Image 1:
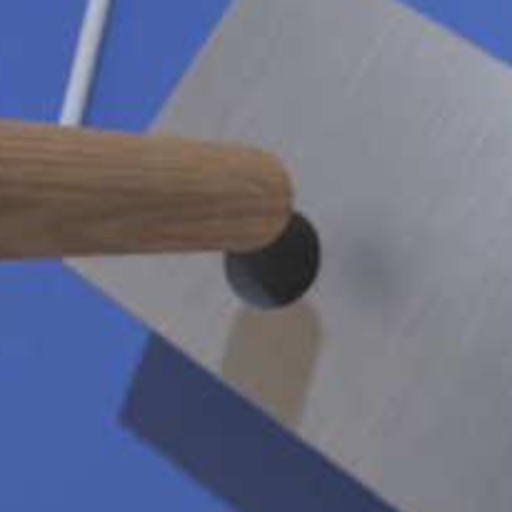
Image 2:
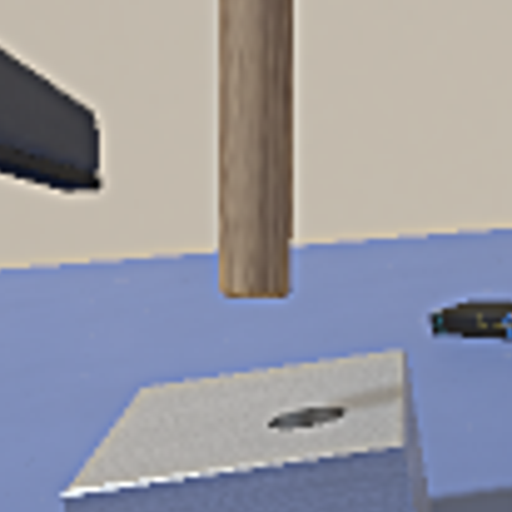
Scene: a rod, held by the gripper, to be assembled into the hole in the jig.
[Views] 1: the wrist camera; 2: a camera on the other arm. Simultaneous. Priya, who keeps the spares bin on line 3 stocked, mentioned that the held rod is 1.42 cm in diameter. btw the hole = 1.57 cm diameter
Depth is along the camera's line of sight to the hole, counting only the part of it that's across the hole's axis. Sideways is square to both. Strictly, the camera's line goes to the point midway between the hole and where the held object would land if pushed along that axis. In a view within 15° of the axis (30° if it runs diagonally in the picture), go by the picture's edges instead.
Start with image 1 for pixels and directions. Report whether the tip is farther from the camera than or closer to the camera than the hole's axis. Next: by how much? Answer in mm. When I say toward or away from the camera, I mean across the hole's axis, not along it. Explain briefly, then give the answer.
Image 1: tip at (247, 197), hole at (272, 257)
Image 2: tip at (255, 296), hole at (307, 417)
Let g be the gap along the axis, d the offset away from image 1's camera, and s the offset downward in image 1
s ≈ -6.0 mm
In image 1 it looks 6.4 mm out along the axis: 0.4 g + 0.91 d + 0.03 s = 6.4
In image 2 it looks 25.2 mm out along the axis: 0.97 g - 0.23 d = 25.2
Solving: g = 25.1 mm, d = -3.8 mm
=> 3.8 mm closer
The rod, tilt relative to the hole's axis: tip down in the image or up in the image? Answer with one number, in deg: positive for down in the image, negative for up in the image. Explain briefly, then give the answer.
Tip at (247, 197)
50 mm back along its center line: (59, 191)
If it were straight, that would be at (71, 102)
The difference has a component of 84.7 px down in the image
At about 9.37 px/mm, that's 84.7 / 9.37 = 9.0 mm
Its rear end leans asin(9.0 / 50) = 10° that way, so its tip points up in the image
=> -10
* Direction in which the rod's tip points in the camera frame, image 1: [0.33, 0.03, 0.94]
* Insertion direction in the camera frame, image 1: [0.31, 0.22, 0.93]
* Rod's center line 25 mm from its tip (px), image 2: (255, 167)
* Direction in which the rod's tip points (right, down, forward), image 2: [-0.03, 0.99, 0.16]
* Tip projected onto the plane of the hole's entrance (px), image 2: (277, 418)
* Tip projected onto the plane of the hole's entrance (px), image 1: (311, 232)
